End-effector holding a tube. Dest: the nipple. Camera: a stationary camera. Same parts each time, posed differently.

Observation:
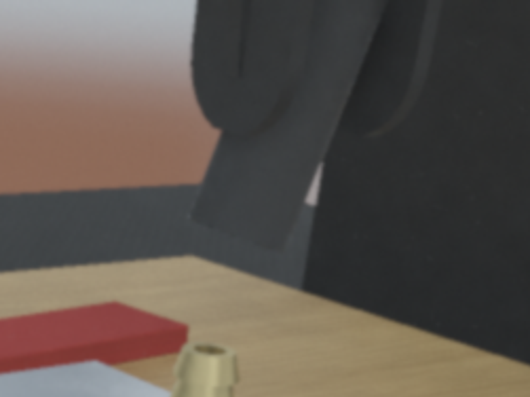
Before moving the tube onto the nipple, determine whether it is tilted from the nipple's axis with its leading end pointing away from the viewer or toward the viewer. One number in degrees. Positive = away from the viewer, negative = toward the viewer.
-10.0
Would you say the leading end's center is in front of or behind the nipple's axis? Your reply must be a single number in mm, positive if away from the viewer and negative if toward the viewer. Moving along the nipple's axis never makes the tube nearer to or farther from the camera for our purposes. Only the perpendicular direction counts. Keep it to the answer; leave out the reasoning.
0
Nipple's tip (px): [209, 349]
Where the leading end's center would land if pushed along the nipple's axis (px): [219, 350]
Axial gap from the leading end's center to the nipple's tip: 18 mm

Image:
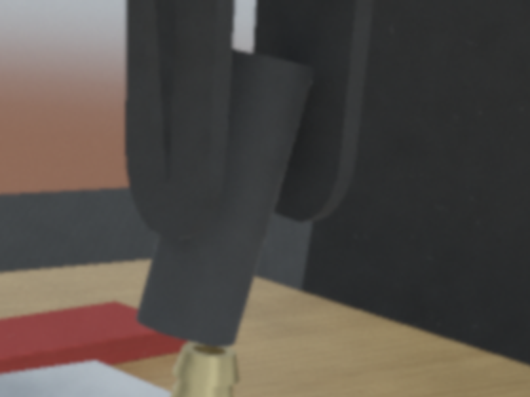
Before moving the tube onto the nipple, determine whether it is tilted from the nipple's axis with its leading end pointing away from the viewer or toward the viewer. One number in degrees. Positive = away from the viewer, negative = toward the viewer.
-5.8
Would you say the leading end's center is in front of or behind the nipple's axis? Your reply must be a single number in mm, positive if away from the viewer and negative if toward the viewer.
-6
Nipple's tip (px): [209, 349]
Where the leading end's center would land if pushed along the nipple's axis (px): [181, 356]
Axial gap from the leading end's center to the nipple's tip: 4 mm
